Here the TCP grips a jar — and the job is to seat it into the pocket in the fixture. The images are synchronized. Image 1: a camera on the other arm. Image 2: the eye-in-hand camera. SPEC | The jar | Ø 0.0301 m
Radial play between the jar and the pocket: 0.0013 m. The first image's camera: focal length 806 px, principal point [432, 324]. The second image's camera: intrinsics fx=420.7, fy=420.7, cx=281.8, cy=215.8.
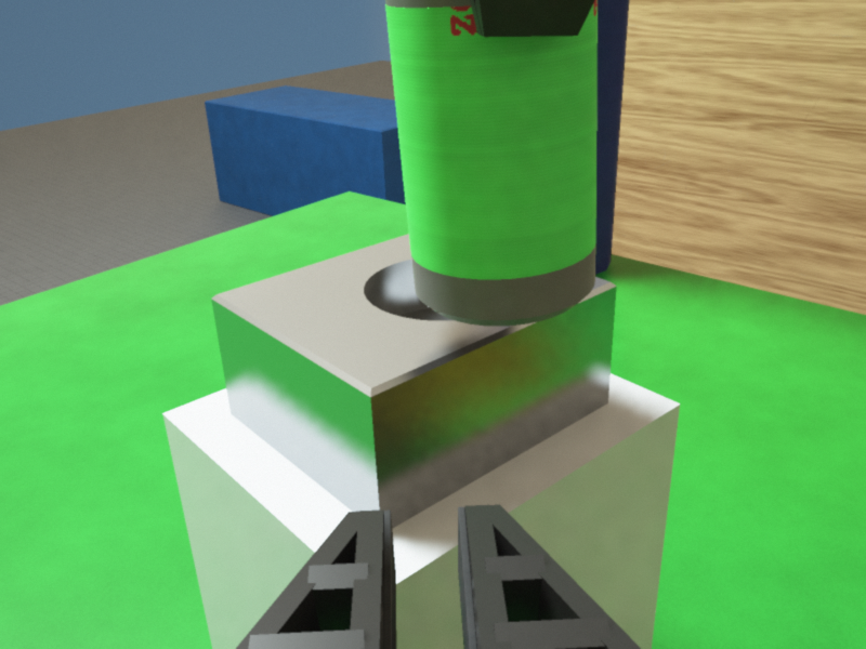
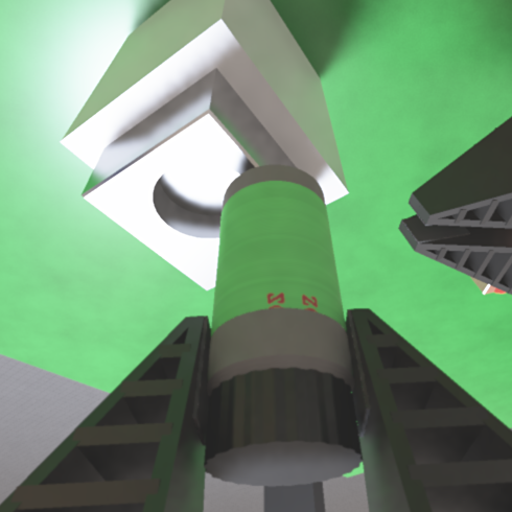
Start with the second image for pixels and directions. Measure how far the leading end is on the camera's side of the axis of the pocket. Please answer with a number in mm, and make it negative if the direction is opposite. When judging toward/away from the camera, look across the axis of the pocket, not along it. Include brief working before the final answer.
The second image: leading end at [273, 200], pocket at [204, 203]
The first image: leading end at [504, 291], pocket at [446, 285]
Let g be the gap along the axis, d the offset away from the second image's camera, and s the offset to the right in the second image
s ≈ 21.3 mm
In the second image it looks -3.9 mm out along the axis: 0.66 g + 0.75 d - 0.09 s = -3.9
In the first image it looks -1.4 mm out along the axis: 0.92 g - 0.01 d - 0.39 s = -1.4
Solving: g = 7.4 mm, d = -9.2 mm
Final answer: 9.2
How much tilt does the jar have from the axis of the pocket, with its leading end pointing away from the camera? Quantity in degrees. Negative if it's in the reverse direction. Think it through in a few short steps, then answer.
If it were straight, the jar would be seen about 40° from end-on
It's seen about 43° from end-on
Its rear end leans 43 - 40 = 3° away from the camera, so its leading end points toward the camera
Final answer: -3
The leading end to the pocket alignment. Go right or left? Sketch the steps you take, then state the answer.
Leading end at [273, 200], pocket at [204, 203]
Gap along the axis ≈ 7.5 mm
Pushed straight in, it lands at [273, 184]
Its miss has a component of 67.7 px right
Scale that way ≈ 3.19 px/mm
Offset = 67.7 / 3.19 = 21.2 mm
Final answer: left
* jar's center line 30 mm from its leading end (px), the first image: [495, 112]
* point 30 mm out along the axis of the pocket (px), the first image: [442, 131]
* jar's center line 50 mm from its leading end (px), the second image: [279, 359]
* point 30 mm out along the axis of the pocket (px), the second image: [193, 276]
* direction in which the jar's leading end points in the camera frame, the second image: [-0.04, -0.71, 0.70]
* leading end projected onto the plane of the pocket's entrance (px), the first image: [504, 331]
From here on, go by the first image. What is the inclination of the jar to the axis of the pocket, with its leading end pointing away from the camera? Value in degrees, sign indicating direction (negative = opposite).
0
